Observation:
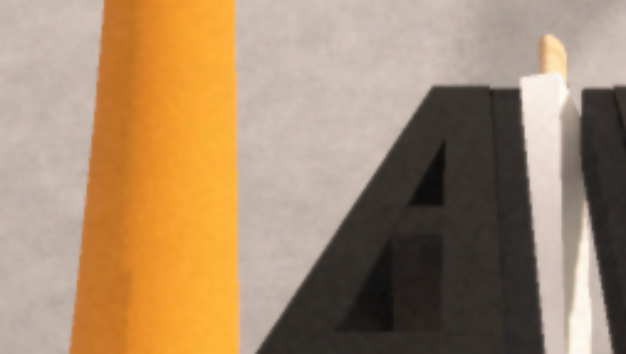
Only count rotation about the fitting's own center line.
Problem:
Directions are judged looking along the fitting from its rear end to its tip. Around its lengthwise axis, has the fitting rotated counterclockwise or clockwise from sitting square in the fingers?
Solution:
counterclockwise
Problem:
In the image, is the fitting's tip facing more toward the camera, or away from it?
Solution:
away
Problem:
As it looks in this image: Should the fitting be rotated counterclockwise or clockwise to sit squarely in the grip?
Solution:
clockwise
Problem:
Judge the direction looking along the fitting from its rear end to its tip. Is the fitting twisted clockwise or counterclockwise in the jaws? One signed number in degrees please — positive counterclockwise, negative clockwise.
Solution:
18
